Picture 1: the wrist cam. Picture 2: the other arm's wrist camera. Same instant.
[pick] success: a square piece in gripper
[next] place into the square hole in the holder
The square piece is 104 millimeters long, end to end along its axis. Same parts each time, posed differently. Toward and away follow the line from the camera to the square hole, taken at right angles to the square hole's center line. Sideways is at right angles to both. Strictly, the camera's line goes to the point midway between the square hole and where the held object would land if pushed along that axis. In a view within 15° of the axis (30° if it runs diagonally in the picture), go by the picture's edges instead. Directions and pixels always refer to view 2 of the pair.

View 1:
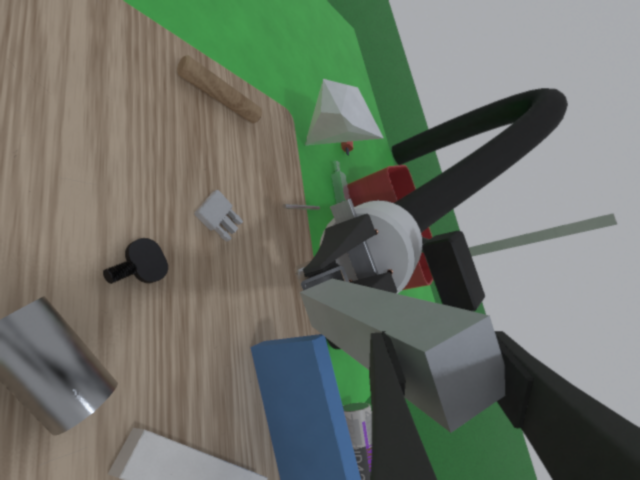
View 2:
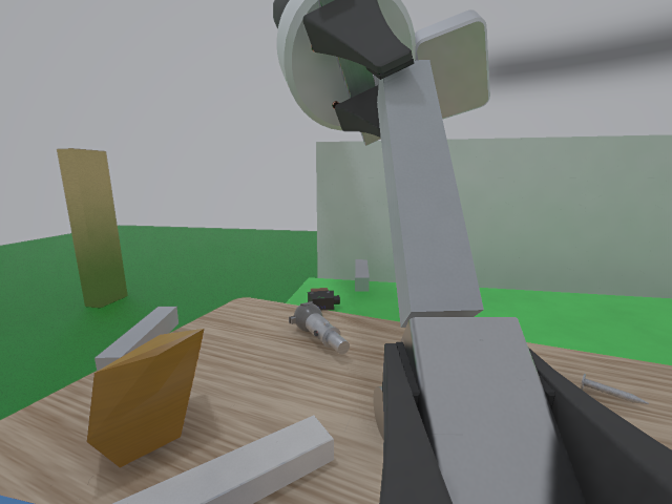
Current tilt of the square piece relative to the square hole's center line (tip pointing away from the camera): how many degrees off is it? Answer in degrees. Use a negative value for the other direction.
13

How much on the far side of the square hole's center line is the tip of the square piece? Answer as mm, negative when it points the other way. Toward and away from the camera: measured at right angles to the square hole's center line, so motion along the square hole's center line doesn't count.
5.6
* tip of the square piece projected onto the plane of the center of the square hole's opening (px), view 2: (444, 347)
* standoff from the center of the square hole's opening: 8.8 mm

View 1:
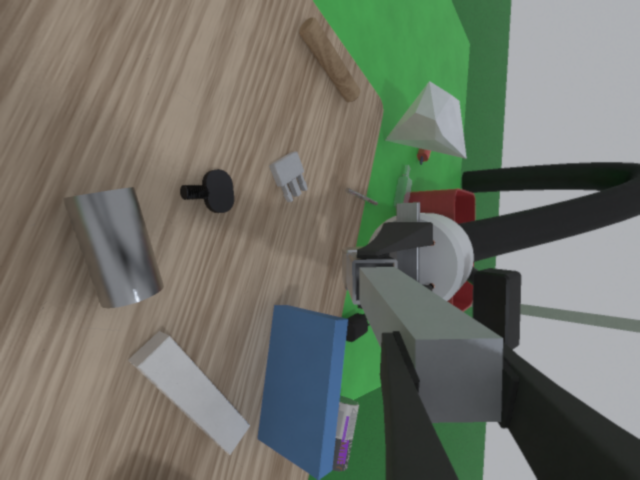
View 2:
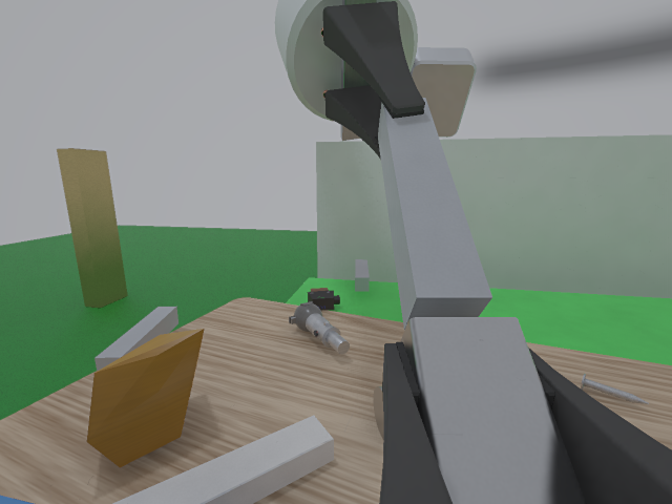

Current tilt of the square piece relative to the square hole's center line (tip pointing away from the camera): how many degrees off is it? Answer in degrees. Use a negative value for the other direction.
0

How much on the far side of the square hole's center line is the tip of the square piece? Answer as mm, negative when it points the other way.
0.0
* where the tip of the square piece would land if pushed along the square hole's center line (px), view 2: (450, 339)
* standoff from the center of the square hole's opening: 7.2 mm
